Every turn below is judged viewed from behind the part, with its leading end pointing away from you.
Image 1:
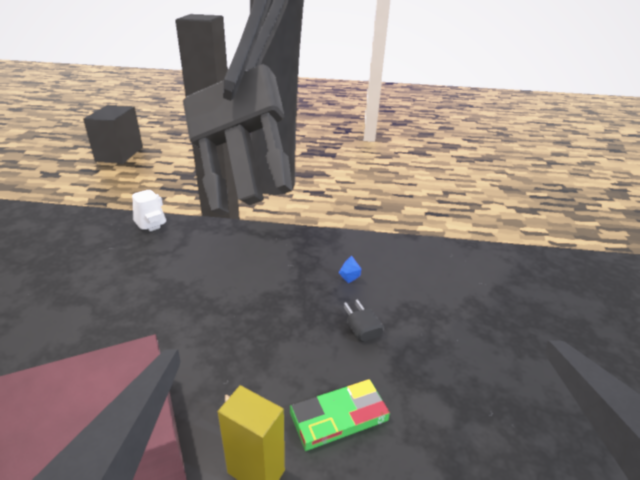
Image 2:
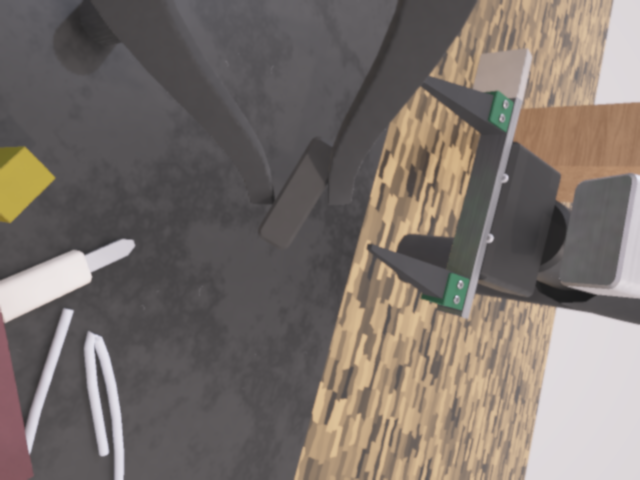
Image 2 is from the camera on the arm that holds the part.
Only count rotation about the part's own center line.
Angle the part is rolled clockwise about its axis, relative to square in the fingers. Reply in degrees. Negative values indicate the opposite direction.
+32
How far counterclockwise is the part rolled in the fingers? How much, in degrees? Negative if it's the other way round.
-32
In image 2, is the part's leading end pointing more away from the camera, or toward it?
away
